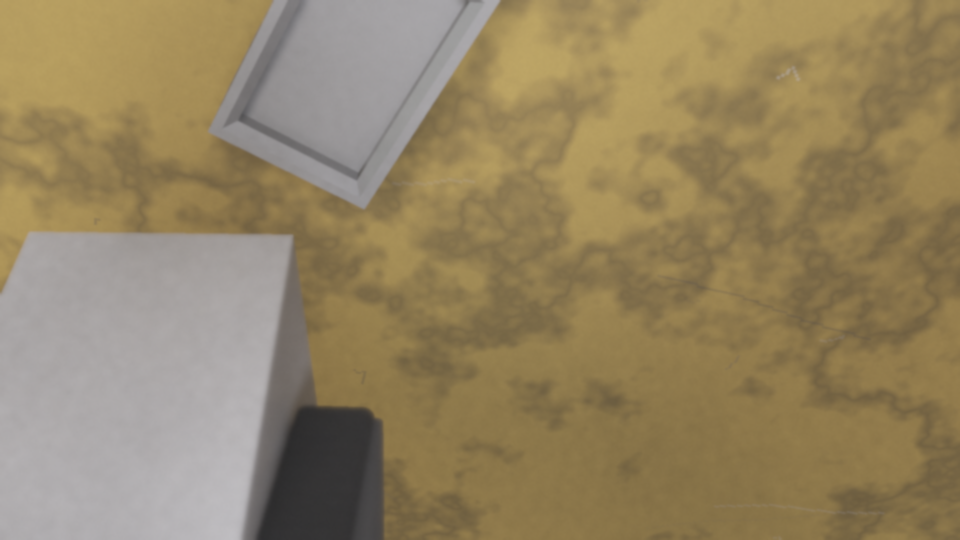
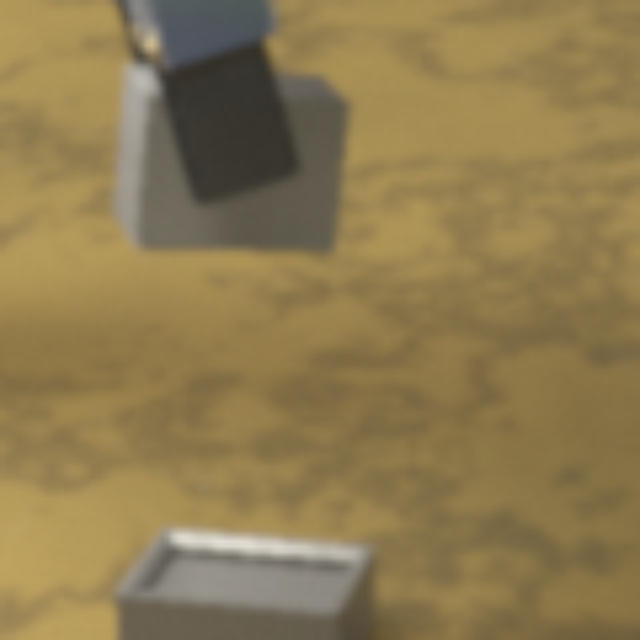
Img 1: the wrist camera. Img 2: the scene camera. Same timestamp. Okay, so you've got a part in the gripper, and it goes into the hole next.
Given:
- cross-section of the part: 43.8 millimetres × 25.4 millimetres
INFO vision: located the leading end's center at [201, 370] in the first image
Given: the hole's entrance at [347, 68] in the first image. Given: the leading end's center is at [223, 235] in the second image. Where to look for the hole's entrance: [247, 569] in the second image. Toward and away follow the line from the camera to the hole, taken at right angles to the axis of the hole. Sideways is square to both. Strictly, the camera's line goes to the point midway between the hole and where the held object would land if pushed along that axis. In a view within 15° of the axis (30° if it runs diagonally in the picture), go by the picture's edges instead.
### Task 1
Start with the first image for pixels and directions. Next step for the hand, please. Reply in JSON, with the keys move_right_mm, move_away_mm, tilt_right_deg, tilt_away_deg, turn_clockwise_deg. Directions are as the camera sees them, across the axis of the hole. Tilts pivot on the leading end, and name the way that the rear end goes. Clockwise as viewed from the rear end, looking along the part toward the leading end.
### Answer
{"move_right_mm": 7.4, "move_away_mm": 0.7, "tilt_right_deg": -4, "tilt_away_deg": -7, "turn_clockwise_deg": 30}

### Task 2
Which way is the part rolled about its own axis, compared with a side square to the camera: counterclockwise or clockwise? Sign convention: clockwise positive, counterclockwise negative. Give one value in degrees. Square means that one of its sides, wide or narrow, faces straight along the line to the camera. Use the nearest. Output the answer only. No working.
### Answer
-17
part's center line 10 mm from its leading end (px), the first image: [184, 443]
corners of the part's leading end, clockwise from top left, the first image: [38, 232], [288, 235], [324, 474], [134, 473]
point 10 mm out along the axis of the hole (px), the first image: [341, 93]
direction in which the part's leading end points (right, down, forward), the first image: [-0.02, -0.71, 0.70]
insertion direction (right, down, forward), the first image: [0.01, -0.60, 0.80]
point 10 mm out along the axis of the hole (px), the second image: [245, 531]
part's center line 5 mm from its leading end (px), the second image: [225, 213]
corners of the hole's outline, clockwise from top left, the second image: [174, 537], [353, 552], [324, 604], [137, 587]
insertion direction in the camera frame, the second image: [0.01, 0.94, 0.35]
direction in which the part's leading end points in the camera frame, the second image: [-0.12, 0.95, 0.28]
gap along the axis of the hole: 85.5 mm
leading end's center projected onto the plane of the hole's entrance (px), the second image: [240, 584]
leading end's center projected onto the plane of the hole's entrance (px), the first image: [310, 52]

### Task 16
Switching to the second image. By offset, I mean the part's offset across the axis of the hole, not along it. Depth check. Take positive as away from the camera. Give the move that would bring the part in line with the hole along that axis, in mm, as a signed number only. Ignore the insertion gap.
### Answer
+7.2

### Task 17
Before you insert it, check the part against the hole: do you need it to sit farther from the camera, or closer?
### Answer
Farther

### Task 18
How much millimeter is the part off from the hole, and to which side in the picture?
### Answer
1.6 mm to the left

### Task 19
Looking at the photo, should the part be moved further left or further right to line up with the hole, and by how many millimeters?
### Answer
Further right, 1.6 mm
